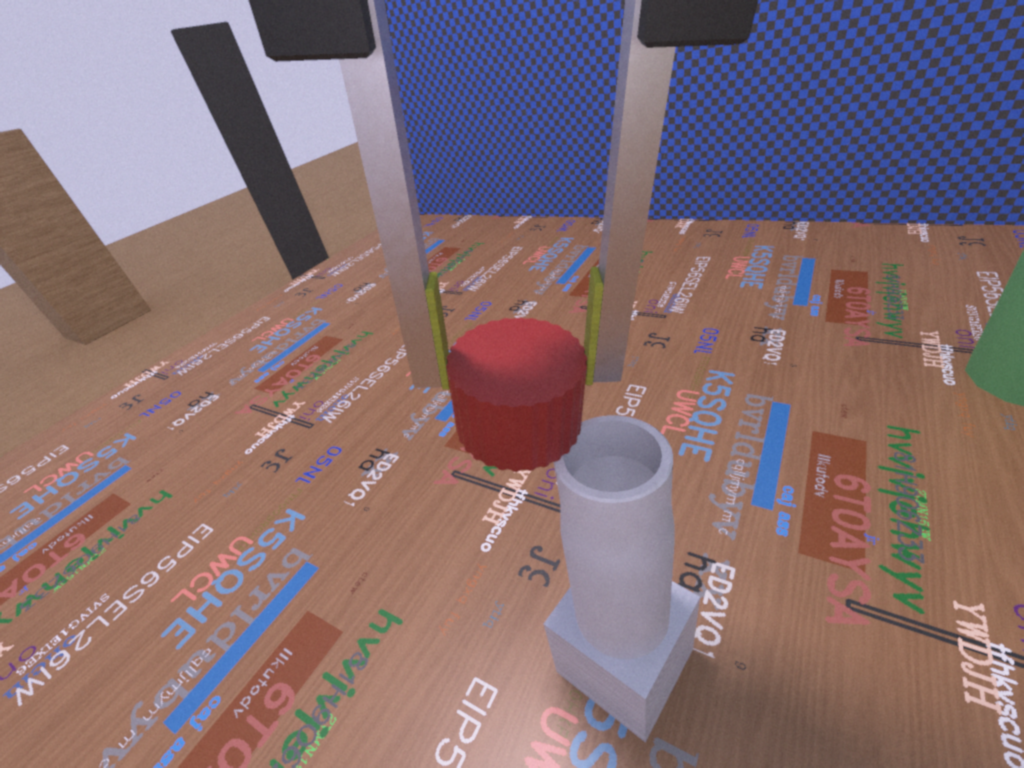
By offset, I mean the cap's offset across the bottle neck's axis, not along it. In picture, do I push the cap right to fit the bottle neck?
Yes

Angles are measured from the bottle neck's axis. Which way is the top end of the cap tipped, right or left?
It's tipped right.

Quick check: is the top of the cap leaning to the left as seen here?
No.

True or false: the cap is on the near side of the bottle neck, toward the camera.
False

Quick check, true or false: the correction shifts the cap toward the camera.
True

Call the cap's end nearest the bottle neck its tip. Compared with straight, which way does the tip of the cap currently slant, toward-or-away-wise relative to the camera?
Away from the camera

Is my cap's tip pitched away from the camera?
Yes.

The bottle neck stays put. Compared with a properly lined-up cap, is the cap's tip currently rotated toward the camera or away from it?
The tip is rotated 4° away from the camera.
